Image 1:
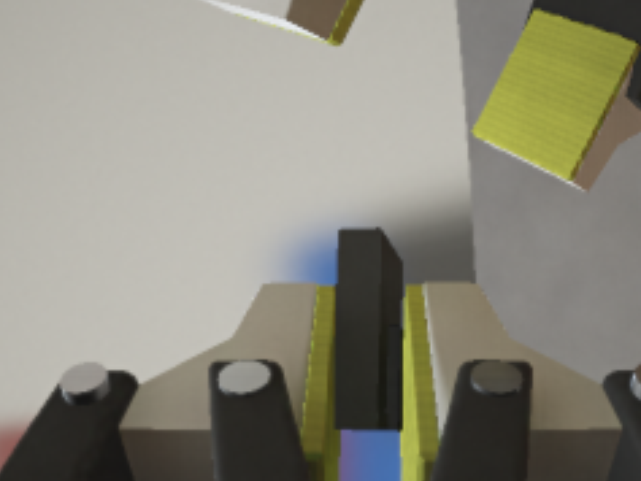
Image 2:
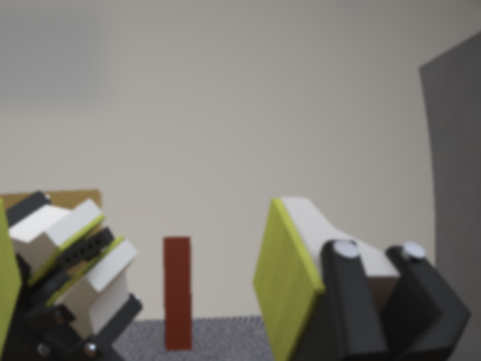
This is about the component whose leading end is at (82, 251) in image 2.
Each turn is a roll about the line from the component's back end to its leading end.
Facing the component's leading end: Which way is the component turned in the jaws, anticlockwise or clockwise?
clockwise
